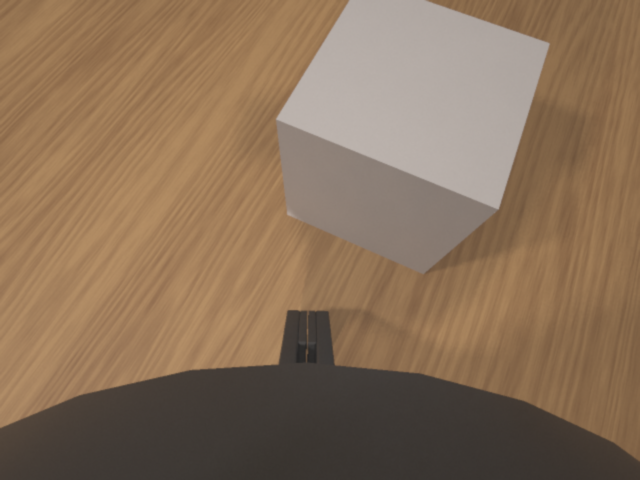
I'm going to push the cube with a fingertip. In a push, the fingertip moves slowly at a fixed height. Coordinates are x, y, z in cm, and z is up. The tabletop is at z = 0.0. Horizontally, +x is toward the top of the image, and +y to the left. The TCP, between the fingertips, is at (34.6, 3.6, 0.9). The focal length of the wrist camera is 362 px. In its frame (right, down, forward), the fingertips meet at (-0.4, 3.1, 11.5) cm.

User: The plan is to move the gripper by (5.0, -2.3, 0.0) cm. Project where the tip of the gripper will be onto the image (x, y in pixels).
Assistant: (372, 198)

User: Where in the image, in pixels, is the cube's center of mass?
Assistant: (396, 143)

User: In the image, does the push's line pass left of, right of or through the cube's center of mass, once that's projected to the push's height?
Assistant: Through it

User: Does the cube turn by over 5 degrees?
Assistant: No

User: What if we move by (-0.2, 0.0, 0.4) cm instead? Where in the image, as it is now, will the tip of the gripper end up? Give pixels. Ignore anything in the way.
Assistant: (307, 343)

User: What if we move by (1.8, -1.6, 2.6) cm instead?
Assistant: (366, 261)
